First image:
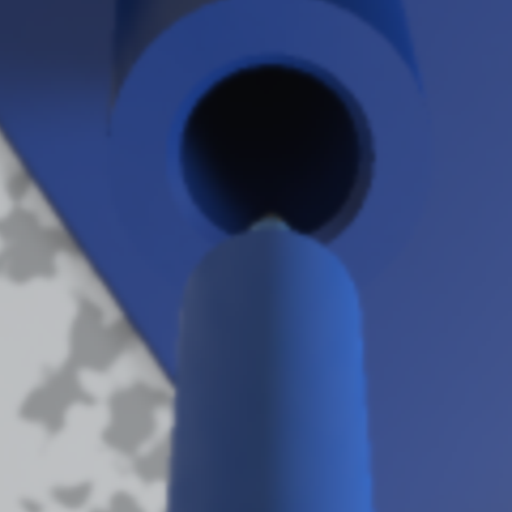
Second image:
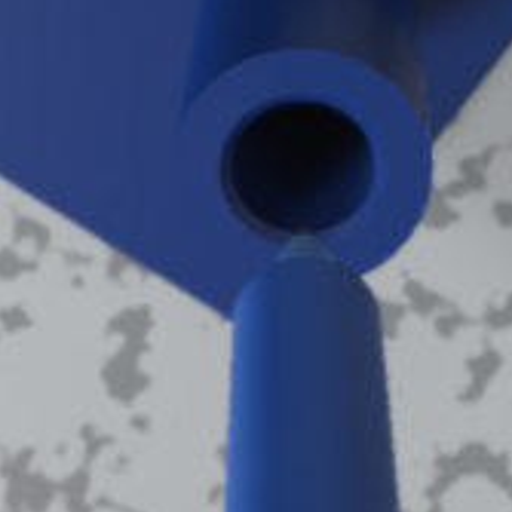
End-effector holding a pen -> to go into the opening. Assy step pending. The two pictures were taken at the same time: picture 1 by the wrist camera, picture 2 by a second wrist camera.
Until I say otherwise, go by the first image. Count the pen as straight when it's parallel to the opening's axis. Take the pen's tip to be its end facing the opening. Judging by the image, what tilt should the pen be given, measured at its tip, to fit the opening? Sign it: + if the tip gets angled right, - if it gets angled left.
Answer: -2°

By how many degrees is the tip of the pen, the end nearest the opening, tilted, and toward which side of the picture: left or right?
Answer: 2° to the right
